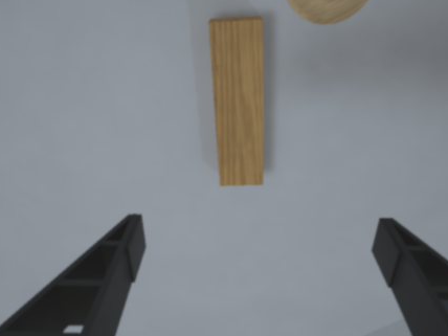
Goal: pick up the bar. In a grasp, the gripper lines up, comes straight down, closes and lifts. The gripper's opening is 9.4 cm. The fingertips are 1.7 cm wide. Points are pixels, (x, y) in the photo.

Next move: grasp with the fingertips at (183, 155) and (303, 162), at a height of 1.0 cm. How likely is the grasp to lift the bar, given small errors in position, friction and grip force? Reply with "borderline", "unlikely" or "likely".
likely
